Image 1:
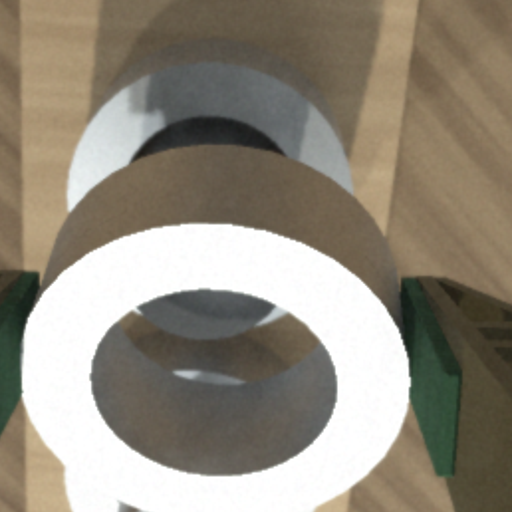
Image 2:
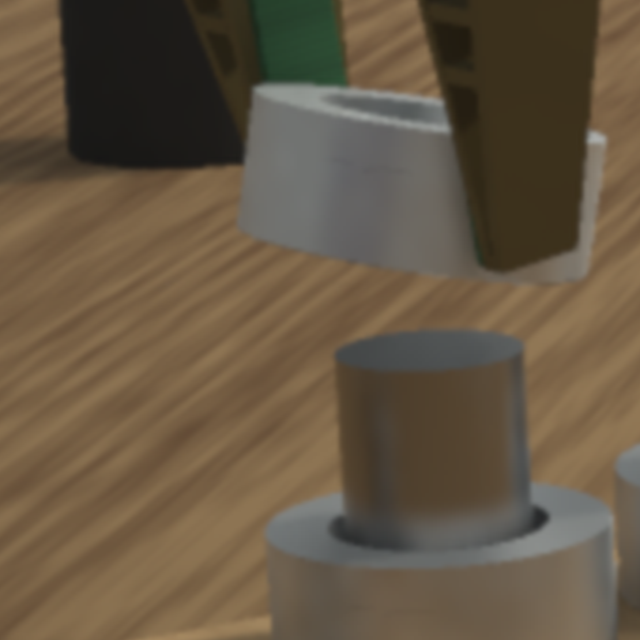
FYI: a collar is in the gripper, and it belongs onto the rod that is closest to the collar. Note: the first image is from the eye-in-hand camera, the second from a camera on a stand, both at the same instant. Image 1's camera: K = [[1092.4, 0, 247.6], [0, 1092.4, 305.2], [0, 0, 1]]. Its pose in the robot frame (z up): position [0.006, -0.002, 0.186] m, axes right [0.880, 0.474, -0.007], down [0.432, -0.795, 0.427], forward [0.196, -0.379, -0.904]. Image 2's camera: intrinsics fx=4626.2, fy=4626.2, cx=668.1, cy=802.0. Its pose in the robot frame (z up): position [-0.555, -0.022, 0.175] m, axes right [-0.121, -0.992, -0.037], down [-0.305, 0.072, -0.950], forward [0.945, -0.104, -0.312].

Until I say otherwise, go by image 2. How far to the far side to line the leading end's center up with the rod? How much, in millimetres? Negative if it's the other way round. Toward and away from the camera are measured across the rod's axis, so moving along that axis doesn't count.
-2.5
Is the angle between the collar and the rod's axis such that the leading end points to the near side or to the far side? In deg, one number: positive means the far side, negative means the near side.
-4
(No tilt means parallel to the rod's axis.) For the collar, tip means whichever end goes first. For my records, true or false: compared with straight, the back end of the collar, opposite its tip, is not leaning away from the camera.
False
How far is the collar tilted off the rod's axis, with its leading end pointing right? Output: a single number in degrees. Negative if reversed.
-11
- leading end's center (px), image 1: (222, 299)
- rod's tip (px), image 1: (204, 261)
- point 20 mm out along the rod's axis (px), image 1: (197, 324)
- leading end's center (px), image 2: (412, 251)
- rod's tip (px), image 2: (429, 349)
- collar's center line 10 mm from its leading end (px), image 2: (422, 173)
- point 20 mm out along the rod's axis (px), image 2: (421, 195)
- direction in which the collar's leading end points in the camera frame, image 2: [-0.14, 0.96, 0.23]
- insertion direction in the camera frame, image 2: [0.04, 0.95, 0.31]
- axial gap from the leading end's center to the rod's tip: 12.4 mm
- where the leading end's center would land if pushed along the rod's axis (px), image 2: (417, 346)
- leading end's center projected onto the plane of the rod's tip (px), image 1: (225, 261)
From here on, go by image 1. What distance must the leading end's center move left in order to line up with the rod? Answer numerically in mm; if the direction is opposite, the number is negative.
2.9
